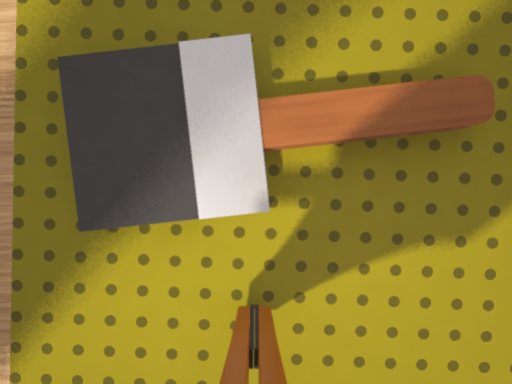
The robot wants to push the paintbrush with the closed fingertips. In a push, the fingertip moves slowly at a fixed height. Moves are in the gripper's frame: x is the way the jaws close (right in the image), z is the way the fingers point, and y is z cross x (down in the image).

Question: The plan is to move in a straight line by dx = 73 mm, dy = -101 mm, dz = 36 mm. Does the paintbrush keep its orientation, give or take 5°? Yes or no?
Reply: No

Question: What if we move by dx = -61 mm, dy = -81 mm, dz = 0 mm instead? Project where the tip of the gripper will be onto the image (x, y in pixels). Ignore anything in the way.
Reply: (50, 96)
